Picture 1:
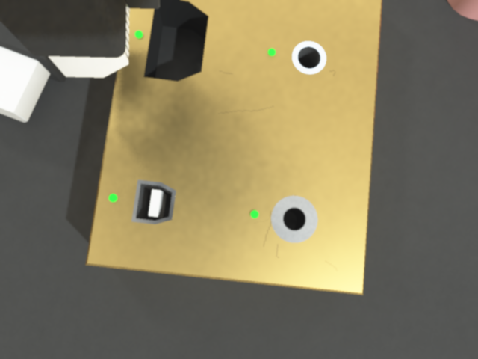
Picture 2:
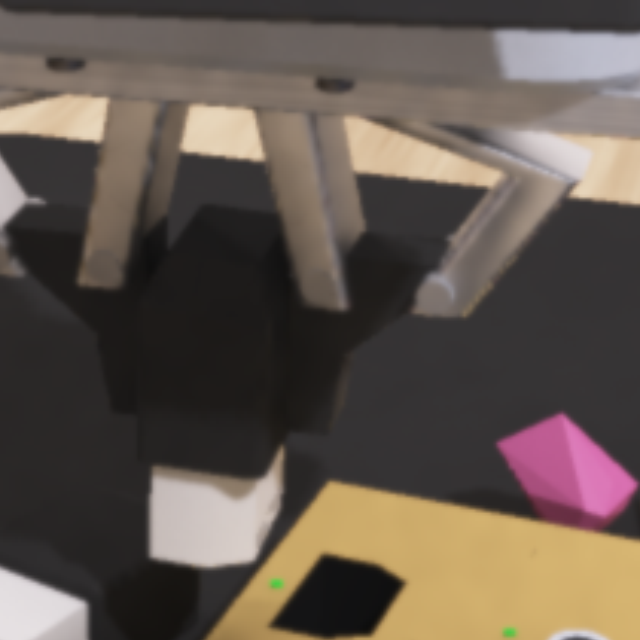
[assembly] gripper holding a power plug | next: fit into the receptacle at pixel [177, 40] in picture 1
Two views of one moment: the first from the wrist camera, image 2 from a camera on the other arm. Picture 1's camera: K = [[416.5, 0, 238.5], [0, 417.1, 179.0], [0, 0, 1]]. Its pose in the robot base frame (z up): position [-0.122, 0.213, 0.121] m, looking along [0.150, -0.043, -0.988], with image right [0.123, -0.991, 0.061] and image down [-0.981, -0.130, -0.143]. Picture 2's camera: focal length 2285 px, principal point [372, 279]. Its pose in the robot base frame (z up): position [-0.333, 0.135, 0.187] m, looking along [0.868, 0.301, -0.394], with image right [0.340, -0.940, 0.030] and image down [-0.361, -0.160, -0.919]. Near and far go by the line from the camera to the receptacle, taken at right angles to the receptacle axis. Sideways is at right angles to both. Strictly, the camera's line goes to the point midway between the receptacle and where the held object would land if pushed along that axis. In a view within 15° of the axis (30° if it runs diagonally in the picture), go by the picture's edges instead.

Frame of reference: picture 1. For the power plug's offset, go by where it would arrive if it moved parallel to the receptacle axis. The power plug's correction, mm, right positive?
17.1 mm
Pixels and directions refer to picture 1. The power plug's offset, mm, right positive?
-17.1 mm
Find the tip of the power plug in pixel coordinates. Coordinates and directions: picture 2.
[220, 526]
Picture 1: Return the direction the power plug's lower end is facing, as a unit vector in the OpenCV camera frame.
[-0.09, 0.11, 0.99]
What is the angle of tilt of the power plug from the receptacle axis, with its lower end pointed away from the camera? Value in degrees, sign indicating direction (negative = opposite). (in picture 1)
2.2
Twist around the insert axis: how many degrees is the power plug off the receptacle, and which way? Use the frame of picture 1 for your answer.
7.3°, counterclockwise
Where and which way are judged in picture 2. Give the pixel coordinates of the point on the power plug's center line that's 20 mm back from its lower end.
[224, 399]
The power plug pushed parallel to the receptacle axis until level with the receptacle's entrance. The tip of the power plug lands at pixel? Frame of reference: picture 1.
[110, 54]
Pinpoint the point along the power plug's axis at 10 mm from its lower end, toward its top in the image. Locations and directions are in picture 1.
[87, 9]
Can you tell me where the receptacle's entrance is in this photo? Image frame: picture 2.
[342, 598]
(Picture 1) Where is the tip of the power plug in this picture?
[98, 32]
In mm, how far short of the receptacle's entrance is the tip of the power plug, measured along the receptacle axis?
11.3 mm
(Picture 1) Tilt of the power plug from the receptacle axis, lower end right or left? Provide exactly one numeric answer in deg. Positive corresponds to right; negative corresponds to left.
-1.2
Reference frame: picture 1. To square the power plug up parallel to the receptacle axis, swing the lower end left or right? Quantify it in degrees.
right, 1.2°
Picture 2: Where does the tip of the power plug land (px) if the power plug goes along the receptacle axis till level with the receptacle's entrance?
[219, 597]
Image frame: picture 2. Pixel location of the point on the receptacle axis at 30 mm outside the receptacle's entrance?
[348, 406]
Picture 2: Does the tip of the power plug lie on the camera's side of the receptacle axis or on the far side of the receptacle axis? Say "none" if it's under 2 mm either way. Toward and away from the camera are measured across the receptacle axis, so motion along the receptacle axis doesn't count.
none
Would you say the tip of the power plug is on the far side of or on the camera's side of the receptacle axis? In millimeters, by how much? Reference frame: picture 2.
0.0 mm
